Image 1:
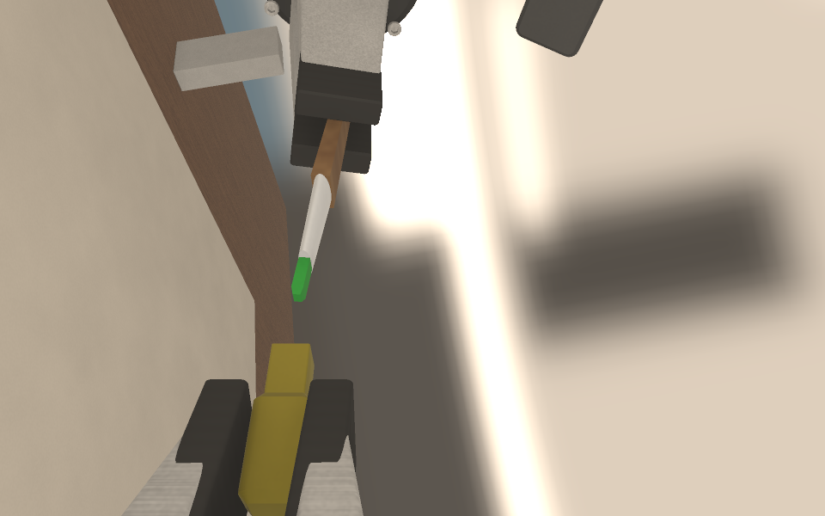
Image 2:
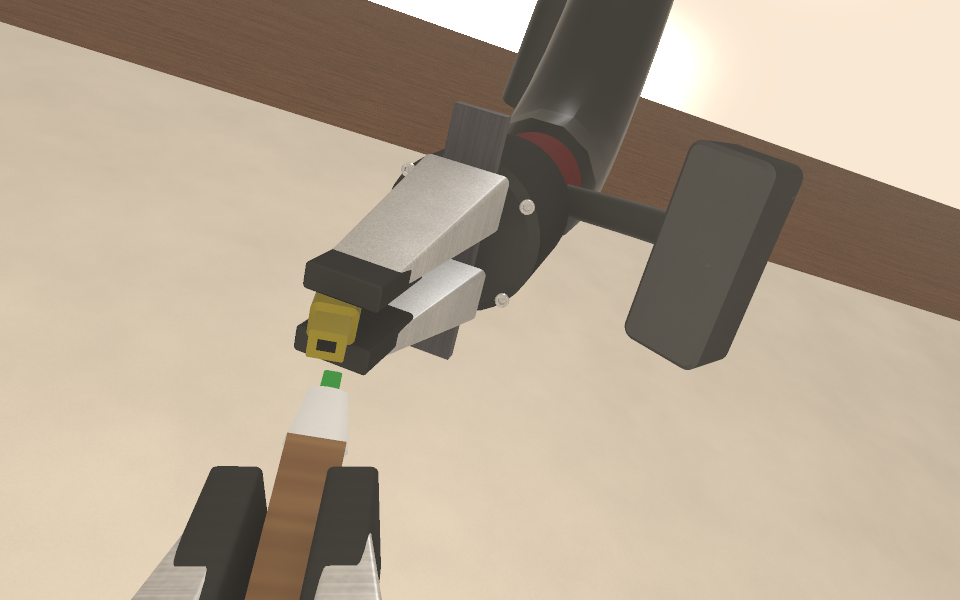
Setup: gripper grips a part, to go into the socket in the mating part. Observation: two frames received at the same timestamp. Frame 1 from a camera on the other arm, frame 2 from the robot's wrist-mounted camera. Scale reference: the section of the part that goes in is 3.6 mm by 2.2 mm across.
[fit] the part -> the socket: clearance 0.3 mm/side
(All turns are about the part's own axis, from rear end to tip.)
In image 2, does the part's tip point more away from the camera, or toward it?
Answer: Away

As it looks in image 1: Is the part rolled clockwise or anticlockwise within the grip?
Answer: Anticlockwise
